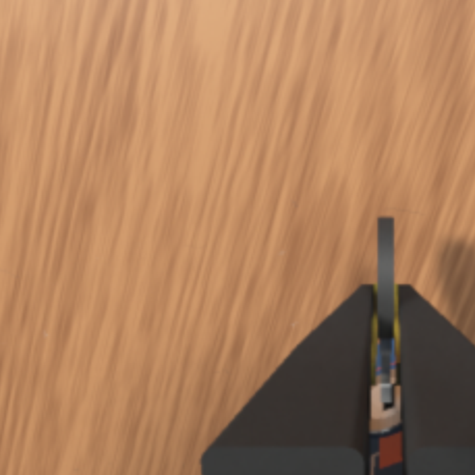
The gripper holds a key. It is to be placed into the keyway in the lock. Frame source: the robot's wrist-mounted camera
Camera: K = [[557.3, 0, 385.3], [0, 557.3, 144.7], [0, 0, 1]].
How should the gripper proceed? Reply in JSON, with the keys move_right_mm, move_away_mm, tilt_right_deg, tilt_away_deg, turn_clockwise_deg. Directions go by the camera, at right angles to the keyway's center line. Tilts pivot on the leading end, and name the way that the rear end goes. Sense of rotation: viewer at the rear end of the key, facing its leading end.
{"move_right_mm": 1.0, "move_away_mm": 2.7, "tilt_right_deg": -22, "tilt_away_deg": 9, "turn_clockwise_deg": 0}
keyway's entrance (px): (389, 396)
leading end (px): (385, 398)
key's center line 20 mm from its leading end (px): (385, 331)
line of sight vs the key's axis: 51°
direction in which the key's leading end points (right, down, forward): [0.00, 0.97, 0.26]
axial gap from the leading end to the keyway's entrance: 0.002 m
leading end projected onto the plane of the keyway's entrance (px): (388, 404)
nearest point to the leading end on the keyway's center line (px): (386, 391)
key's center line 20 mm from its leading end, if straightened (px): (353, 335)
